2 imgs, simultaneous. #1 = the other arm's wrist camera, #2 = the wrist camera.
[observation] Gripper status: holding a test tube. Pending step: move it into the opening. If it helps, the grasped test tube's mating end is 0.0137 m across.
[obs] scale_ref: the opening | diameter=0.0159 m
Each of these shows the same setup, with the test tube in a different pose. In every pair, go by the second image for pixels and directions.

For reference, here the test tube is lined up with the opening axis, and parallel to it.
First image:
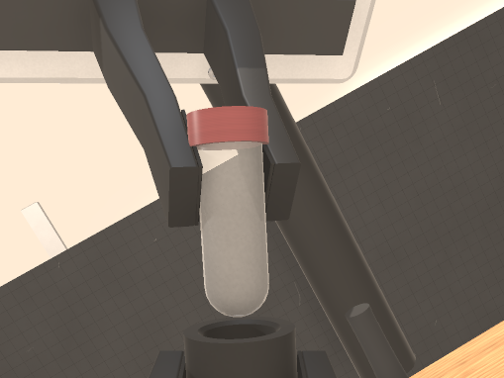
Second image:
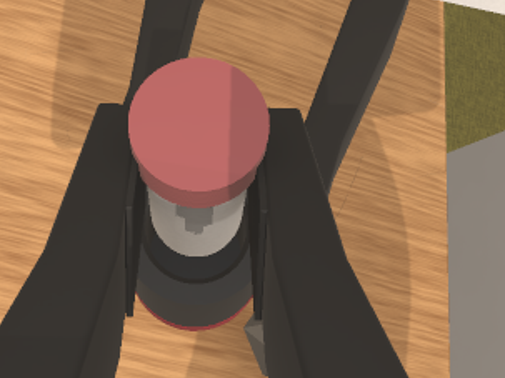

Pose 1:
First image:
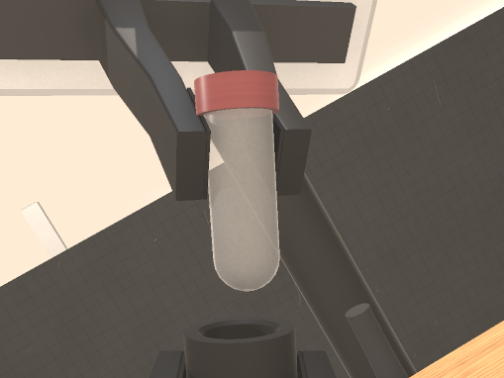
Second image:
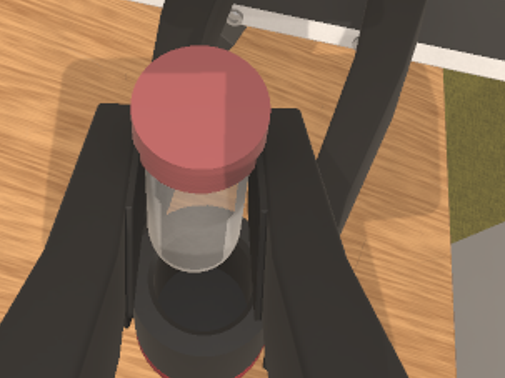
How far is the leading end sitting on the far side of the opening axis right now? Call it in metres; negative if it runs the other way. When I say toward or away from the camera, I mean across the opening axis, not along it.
0.0027
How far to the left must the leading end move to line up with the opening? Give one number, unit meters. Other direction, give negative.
-0.0018
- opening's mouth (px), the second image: [203, 277]
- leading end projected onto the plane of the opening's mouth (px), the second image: [192, 259]
